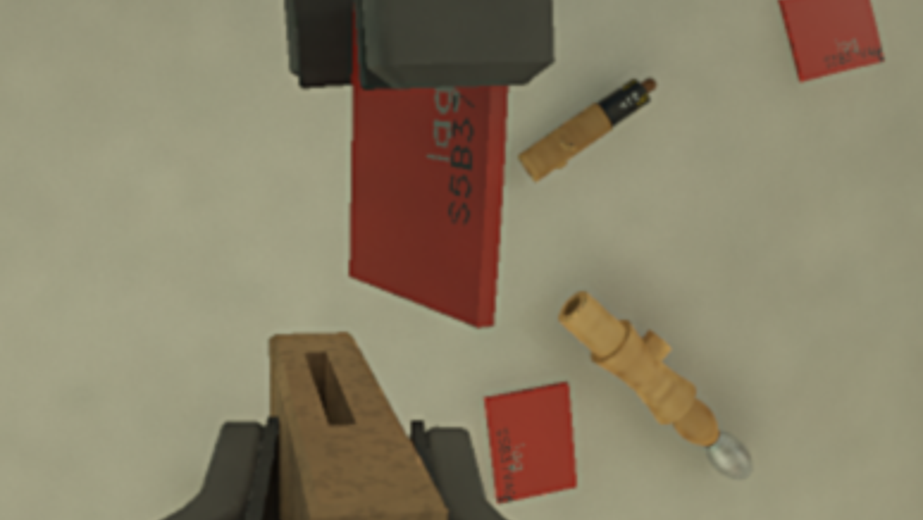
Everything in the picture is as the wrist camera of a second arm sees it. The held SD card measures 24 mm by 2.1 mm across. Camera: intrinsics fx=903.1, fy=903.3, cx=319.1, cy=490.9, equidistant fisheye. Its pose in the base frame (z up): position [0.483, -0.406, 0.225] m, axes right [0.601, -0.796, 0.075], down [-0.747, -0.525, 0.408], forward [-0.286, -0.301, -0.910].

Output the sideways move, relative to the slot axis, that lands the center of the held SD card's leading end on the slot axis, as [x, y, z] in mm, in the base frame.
[-5.3, 7.2, -2.8]

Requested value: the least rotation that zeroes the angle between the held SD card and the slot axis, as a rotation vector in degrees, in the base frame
[0, 0, 0]

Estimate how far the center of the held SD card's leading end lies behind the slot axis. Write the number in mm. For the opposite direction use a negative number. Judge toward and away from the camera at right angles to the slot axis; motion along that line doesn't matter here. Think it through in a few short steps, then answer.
Leading end at (414, 299), slot at (327, 384)
Gap along the axis ≈ 10.3 mm
Pushed straight in, it lands at (410, 391)
Its miss has a component of 4.8 px toward the viewer
Scale that way ≈ 2.99 px/mm
Offset = 4.8 / 2.99 = 1.6 mm
=> -1.6

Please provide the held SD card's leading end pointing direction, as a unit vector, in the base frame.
[-0.80, -0.59, -0.03]

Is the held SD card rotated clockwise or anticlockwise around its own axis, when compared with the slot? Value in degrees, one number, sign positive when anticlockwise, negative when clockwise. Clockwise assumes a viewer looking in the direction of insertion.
22

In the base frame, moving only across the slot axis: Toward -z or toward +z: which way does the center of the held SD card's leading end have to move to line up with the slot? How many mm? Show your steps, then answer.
Move to the right ≈ -9.2 mm, along [0.59, -0.80, 0.13]
Move away from the viewer ≈ 1.6 mm, along [0.10, -0.09, -0.99]
z: -9.2 × 0.13 + 1.6 × -0.99 = -2.8 mm
=> -z, 2.8 mm

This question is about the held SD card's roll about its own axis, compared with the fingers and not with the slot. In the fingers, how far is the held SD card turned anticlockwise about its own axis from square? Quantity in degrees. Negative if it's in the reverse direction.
15

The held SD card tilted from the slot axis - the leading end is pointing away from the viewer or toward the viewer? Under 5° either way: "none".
none

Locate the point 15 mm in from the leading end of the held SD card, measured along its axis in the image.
(420, 158)

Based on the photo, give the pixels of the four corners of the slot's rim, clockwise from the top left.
(303, 352), (326, 351), (357, 424), (328, 425)

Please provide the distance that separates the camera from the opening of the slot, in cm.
10.0 cm

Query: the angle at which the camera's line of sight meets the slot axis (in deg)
71°

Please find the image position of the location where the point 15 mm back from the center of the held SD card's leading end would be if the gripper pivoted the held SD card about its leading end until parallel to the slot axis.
(419, 158)
